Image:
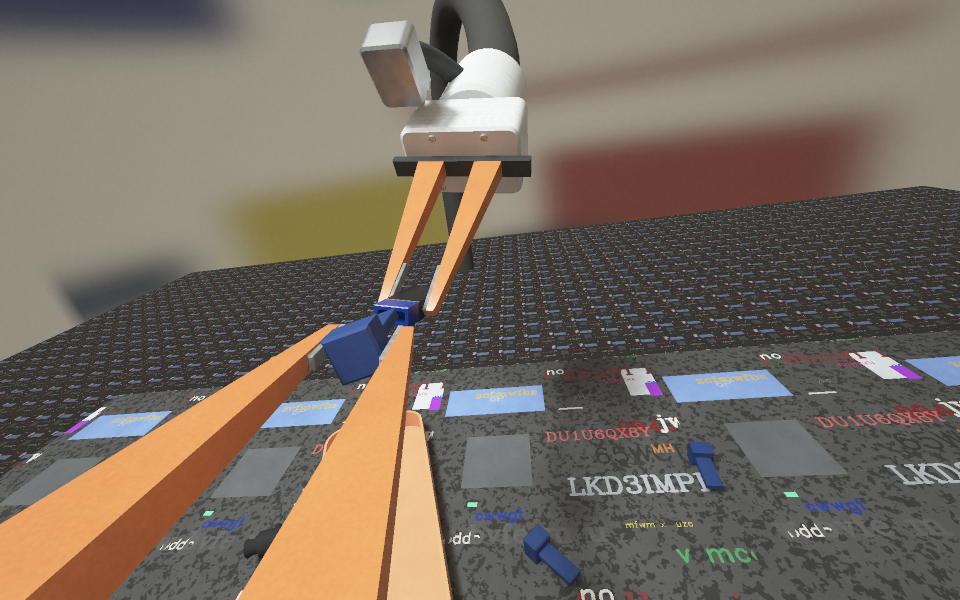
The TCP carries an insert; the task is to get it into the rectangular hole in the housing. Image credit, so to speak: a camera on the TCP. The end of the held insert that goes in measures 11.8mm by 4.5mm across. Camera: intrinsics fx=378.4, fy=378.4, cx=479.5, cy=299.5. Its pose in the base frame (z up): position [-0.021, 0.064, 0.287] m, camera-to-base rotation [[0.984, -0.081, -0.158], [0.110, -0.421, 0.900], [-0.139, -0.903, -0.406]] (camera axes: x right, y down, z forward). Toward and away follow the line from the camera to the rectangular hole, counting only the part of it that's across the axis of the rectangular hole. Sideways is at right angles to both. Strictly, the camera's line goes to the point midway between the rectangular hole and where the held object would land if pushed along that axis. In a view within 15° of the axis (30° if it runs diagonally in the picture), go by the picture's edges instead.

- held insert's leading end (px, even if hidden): (384,317)
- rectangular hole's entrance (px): (391,316)
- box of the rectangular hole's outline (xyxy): [377, 309, 404, 323]
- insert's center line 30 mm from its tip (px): (363,344)
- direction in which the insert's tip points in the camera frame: [-0.01, -0.27, 0.96]
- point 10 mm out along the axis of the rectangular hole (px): (380,323)

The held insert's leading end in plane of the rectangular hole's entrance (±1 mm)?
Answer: no
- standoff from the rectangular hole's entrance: 6 mm
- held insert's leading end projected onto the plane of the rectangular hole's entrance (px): (390,313)
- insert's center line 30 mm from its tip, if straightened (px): (342,341)

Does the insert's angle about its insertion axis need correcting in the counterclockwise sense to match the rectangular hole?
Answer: No.

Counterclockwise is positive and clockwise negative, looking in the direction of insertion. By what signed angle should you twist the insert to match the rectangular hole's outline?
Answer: -21.7°

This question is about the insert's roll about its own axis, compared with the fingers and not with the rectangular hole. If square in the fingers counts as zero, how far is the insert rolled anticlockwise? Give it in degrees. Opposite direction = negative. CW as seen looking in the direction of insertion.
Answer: 21.7

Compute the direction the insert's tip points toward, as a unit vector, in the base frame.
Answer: [-0.14, 0.98, -0.15]

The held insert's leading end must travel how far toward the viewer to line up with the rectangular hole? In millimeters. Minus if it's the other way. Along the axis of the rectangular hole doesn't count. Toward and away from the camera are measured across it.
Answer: -1

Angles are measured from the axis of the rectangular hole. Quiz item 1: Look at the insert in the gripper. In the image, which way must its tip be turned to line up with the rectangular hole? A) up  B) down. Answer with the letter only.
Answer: B

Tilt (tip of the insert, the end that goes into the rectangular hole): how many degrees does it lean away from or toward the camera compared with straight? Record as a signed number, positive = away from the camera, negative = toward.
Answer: 10.9°

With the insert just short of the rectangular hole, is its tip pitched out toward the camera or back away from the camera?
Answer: Back away from the camera

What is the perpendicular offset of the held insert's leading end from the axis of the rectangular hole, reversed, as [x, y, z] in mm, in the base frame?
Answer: [-0.1, -0.3, -1.4]
